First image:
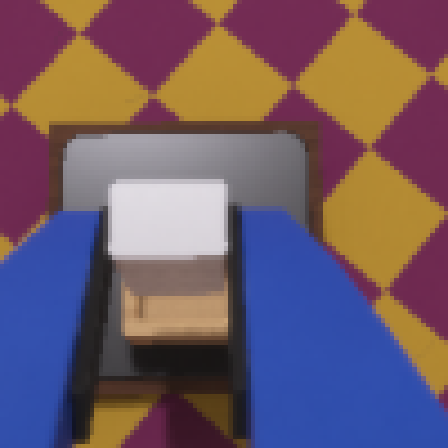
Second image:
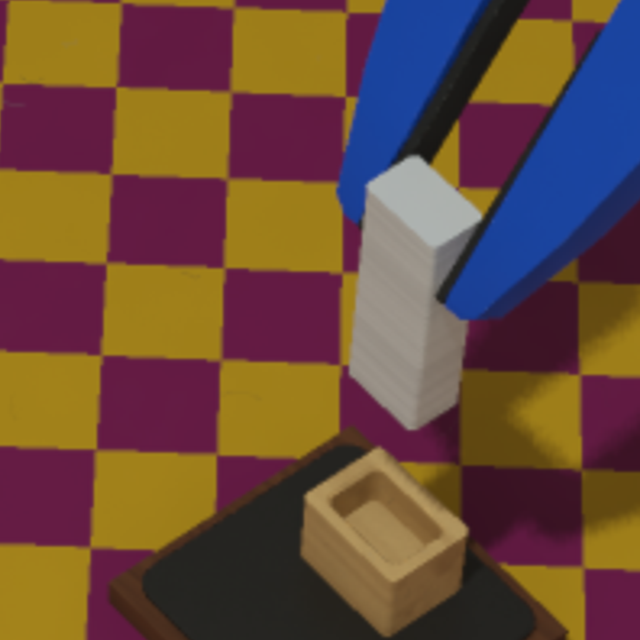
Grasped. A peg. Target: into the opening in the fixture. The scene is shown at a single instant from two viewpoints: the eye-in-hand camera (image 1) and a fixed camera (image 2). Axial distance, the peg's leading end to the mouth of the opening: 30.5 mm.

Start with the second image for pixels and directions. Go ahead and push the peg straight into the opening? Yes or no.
Yes. It's lined up and straight, so slide it straight in.
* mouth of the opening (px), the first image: x=184, y=289
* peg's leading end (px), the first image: x=177, y=263
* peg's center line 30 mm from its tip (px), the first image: x=170, y=231
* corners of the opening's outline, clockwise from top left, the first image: x=138, y=258, x=229, y=257, x=230, y=319, x=137, y=321
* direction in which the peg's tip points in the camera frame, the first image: [-0.03, 0.32, 0.95]
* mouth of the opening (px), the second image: x=386, y=514
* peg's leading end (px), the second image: x=402, y=385
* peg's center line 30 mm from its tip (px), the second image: x=419, y=246
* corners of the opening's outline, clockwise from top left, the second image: x=326, y=498, x=378, y=464, x=446, y=529, x=394, y=564
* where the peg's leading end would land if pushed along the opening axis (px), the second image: x=388, y=515
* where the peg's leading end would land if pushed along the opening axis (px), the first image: x=182, y=289
